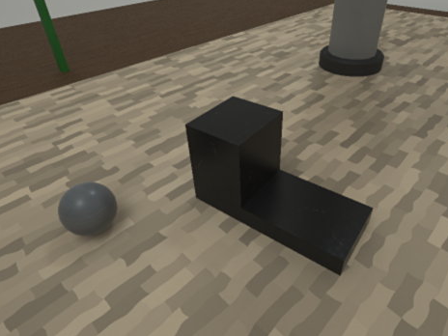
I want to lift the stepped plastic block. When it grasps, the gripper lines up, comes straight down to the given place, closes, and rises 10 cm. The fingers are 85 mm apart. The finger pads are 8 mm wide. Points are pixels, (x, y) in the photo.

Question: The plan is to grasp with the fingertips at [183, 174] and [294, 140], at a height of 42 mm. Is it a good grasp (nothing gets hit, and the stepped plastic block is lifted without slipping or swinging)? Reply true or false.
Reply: true
